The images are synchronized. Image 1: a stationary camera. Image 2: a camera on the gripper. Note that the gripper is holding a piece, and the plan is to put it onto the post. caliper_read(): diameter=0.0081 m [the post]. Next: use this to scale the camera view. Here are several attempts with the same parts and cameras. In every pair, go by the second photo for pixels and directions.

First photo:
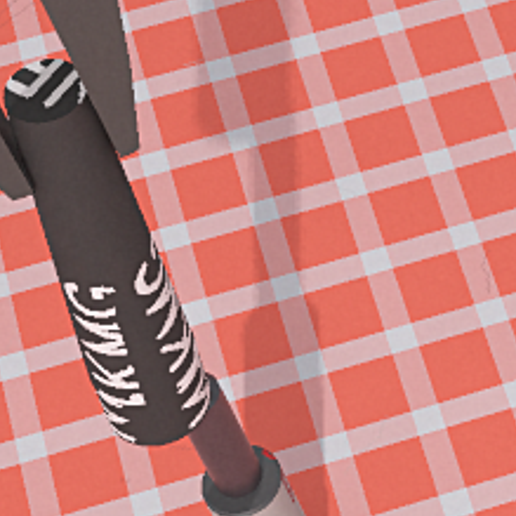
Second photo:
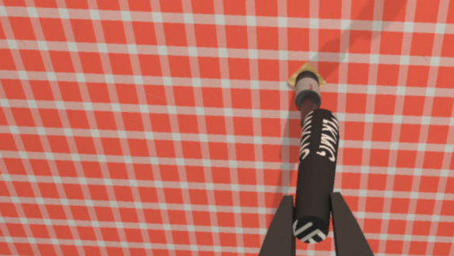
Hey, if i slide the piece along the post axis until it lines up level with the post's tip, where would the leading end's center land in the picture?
(321, 124)

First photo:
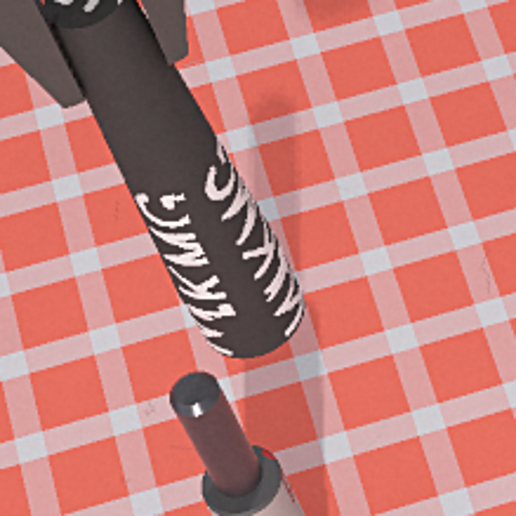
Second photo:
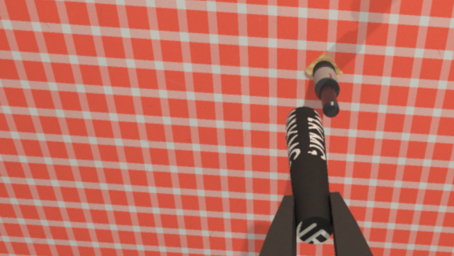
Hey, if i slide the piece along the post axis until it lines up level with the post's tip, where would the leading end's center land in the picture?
(303, 113)

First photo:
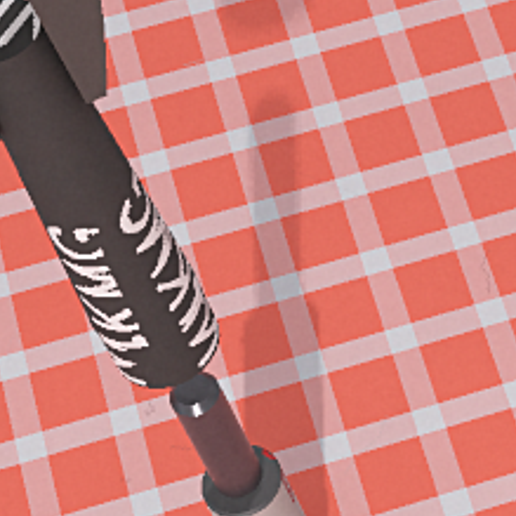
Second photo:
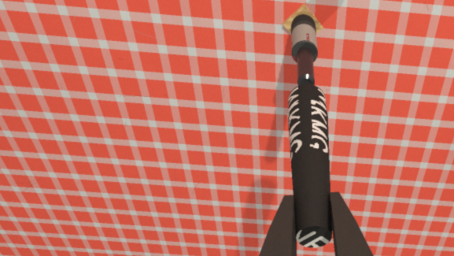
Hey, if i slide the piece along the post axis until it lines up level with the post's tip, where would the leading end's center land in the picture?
(306, 83)

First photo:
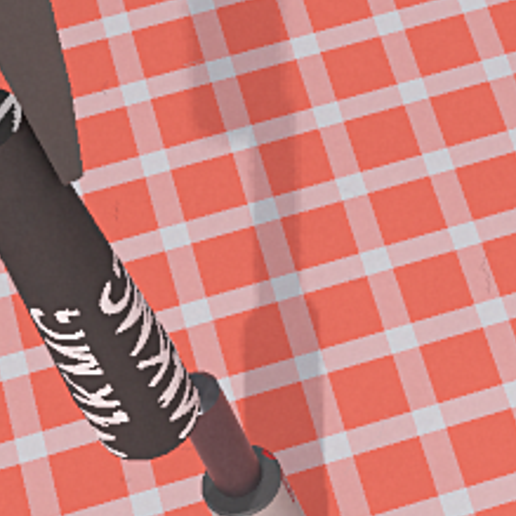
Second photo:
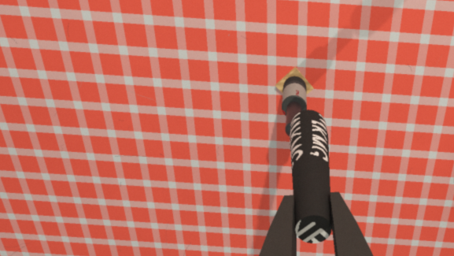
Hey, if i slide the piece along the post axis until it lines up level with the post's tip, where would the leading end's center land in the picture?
(308, 122)
